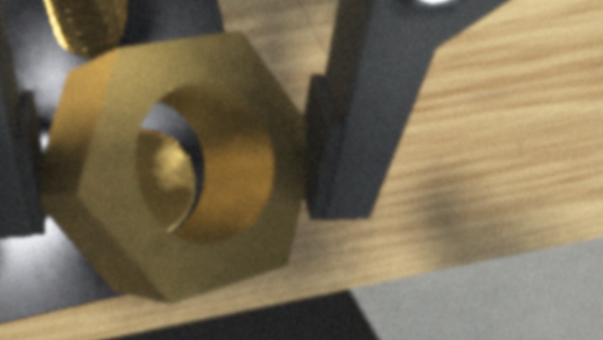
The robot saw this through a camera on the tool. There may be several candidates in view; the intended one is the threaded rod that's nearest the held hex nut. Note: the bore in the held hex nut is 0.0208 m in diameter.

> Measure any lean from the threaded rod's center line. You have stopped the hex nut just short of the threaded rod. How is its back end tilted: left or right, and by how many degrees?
Right, 25°
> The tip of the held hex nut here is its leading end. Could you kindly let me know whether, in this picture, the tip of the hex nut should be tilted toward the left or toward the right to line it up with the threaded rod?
The tip should be tilted toward the right.
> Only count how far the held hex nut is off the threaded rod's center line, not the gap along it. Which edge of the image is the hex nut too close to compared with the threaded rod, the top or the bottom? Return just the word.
top
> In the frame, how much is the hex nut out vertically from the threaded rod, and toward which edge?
2.0 mm, toward the top edge
